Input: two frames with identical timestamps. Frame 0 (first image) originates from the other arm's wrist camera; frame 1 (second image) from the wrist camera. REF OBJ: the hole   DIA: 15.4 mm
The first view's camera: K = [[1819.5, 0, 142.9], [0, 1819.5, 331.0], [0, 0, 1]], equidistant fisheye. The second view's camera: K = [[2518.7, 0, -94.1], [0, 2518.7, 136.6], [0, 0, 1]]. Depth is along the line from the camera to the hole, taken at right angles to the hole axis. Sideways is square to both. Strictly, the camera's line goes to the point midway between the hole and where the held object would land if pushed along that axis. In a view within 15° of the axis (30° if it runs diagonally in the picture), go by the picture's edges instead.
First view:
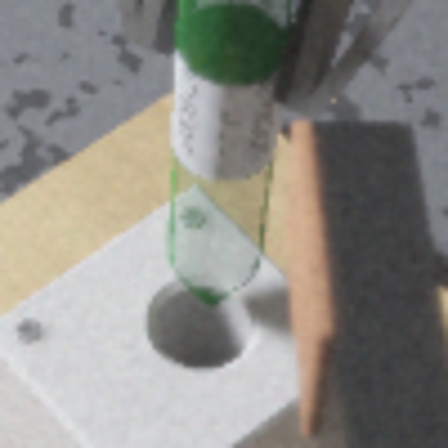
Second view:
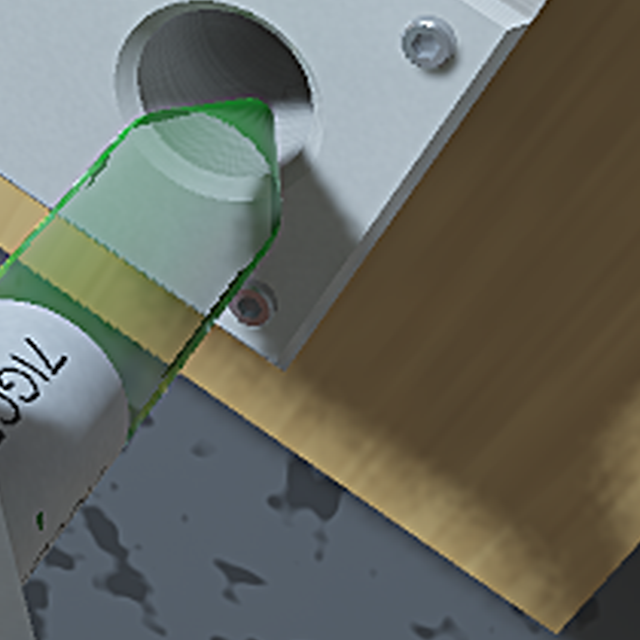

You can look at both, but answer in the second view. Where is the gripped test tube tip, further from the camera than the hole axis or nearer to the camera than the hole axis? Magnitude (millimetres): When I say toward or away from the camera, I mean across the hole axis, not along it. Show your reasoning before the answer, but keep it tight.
The second view: tip at (253, 118), hole at (217, 102)
The first view: tip at (211, 296), hole at (203, 322)
Let g be the gap along the axis, d the offset away from the second view's camera, and s the offset to the right in the second view
s ≈ 3.1 mm
In the second view it looks -0.9 mm out along the axis: 0.57 g + 0.82 d - 0.01 s = -0.9
In the first view it looks 4.2 mm out along the axis: 0.51 g - 0.68 d + 0.53 s = 4.2
Solving: g = 1.9 mm, d = -2.4 mm
Answer: nearer, 2.4 mm
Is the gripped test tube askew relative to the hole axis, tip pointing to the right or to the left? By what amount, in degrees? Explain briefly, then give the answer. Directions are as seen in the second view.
Tip at (253, 118)
30 mm back along its center line: (101, 305)
If it were straight, that would be at (101, 305)
The difference has a component of 0.0 px to the left
At about 14.1 px/mm, that's 0.0 / 14.1 = 0.0 mm
Its tail end leans asin(0.0 / 30) = 0° that way
Answer: 0°
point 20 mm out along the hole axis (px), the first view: (208, 254)
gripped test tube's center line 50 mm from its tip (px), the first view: (227, 103)
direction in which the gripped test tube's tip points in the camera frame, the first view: [-0.01, 0.50, 0.86]
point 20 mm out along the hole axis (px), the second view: (119, 218)
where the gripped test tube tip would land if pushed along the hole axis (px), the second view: (262, 107)
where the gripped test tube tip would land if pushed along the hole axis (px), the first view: (210, 302)
